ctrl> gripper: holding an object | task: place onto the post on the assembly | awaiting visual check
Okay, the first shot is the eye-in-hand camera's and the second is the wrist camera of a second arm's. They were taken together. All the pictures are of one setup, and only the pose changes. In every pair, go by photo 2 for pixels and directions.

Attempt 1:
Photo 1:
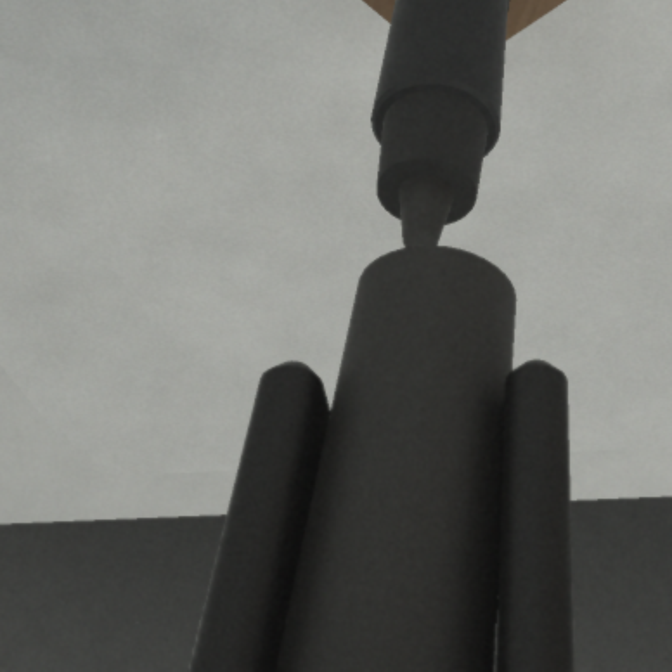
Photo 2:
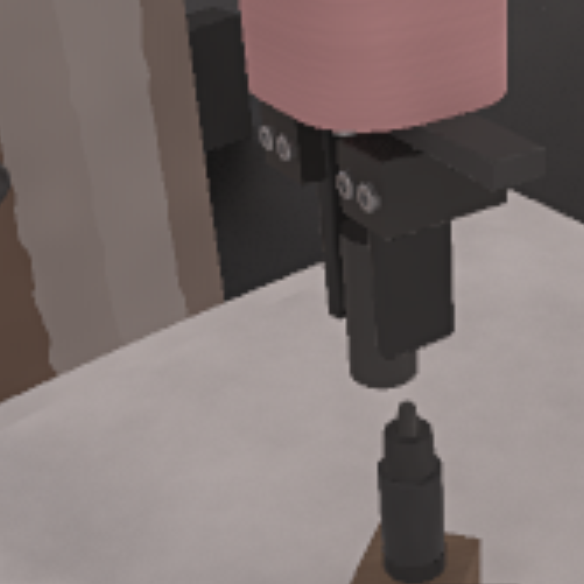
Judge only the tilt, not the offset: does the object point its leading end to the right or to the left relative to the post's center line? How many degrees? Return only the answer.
left, 1 degree
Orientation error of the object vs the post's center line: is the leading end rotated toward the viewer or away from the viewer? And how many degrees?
away, 1 degree
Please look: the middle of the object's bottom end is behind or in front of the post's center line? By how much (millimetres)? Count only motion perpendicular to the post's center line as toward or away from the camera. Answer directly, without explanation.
behind, 0.7 mm
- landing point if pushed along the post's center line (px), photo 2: [386, 404]

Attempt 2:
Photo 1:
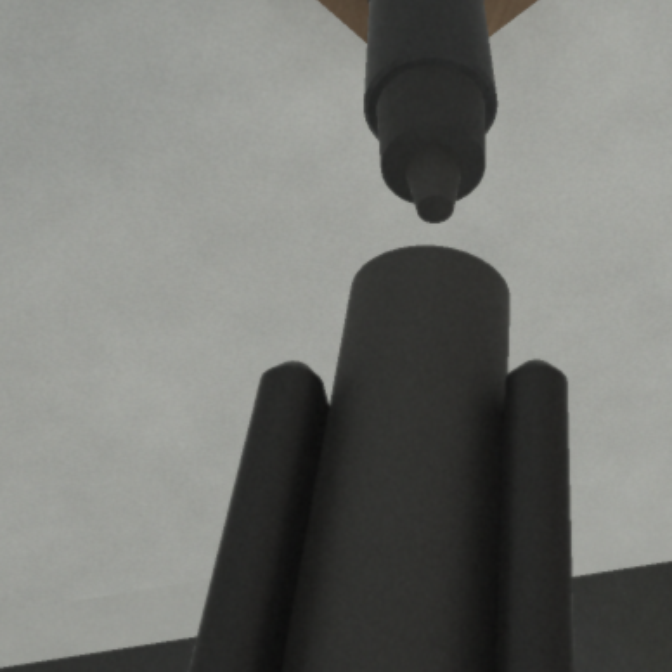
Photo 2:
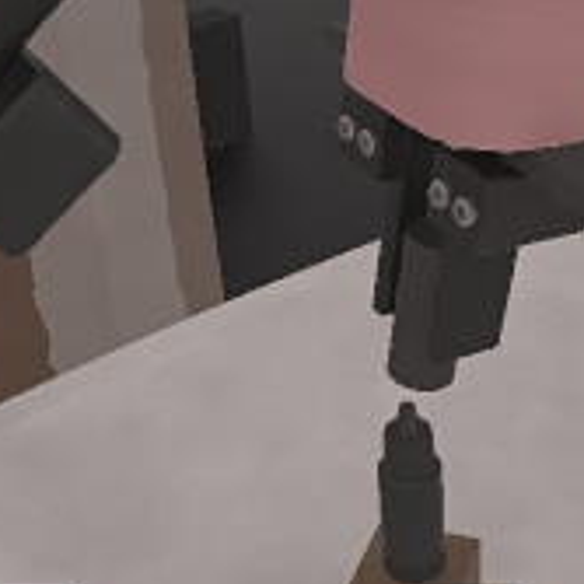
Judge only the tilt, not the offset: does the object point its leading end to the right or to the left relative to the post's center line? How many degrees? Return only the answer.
left, 9 degrees
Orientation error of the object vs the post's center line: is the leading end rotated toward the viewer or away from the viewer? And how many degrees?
away, 2 degrees
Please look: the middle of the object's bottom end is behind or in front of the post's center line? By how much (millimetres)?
behind, 1.3 mm
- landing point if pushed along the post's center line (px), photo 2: [421, 401]

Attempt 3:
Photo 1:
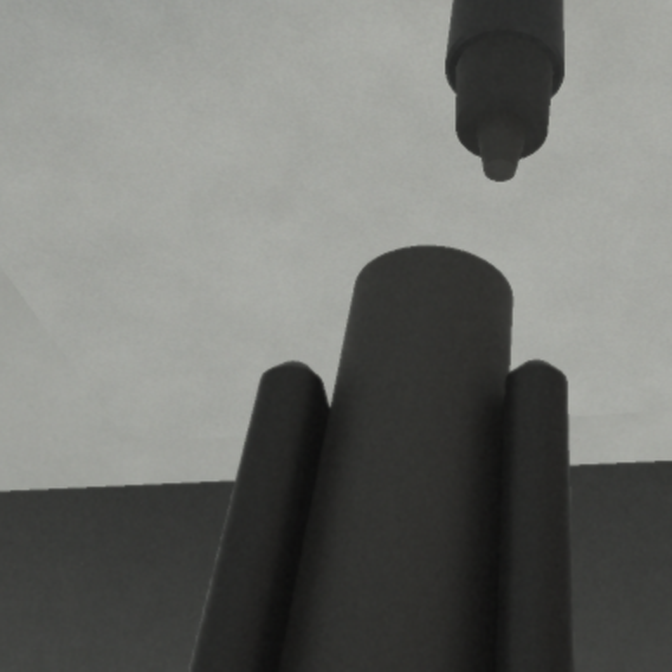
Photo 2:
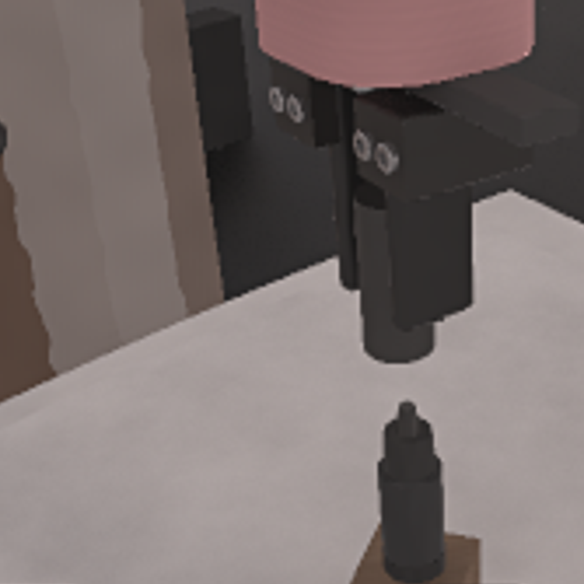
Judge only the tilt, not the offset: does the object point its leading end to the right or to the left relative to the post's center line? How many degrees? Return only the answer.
0 degrees
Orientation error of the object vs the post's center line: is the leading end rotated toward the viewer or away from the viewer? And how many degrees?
0 degrees
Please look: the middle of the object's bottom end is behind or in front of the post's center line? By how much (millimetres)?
in front, 7.4 mm
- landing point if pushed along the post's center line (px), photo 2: [403, 423]

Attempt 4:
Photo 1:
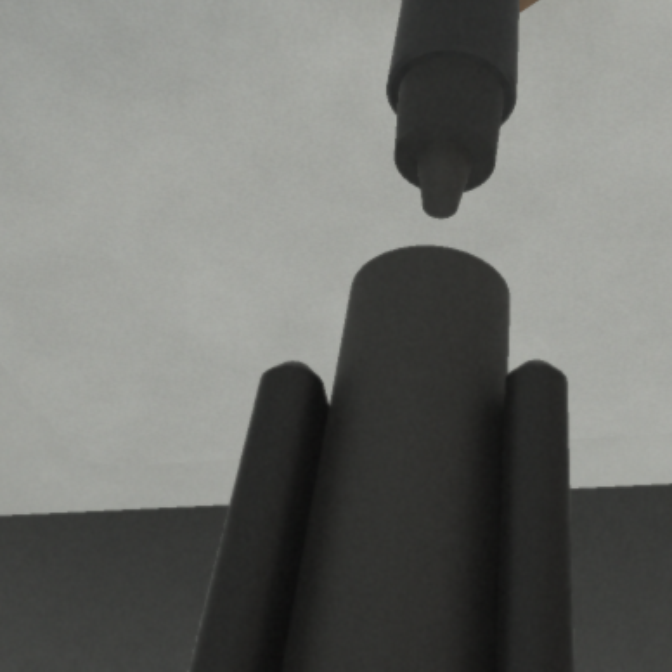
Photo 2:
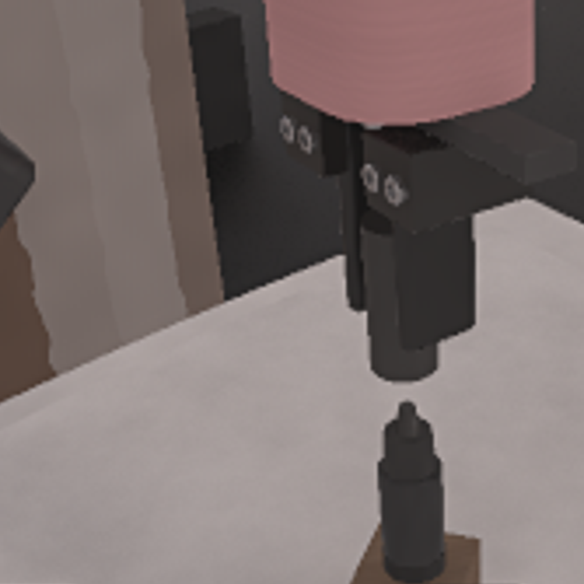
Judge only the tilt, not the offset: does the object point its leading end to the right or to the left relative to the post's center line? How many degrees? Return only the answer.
0 degrees
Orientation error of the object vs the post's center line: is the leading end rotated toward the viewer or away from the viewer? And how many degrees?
0 degrees
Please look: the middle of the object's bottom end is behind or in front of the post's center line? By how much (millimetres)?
0.0 mm
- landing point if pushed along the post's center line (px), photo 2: [406, 405]

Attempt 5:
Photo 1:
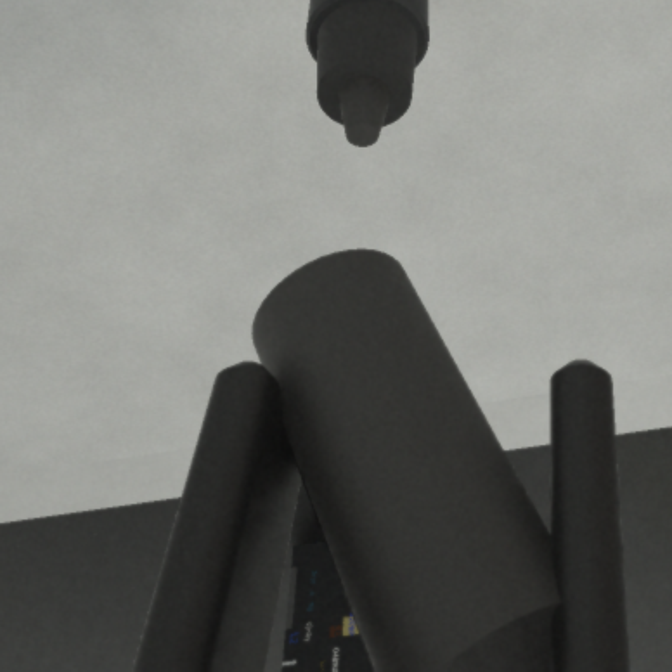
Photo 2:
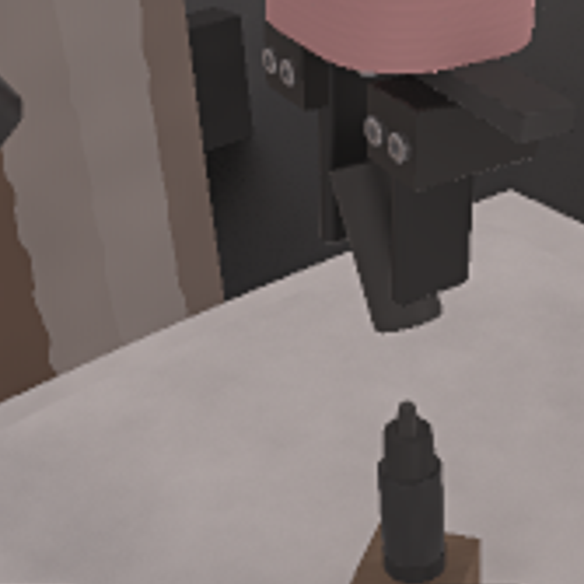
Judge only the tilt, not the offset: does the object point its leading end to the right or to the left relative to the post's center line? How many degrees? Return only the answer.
right, 12 degrees
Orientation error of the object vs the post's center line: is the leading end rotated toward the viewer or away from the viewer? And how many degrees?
toward, 19 degrees
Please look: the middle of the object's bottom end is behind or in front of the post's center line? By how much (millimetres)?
in front, 1.7 mm
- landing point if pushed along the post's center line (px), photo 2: [412, 409]
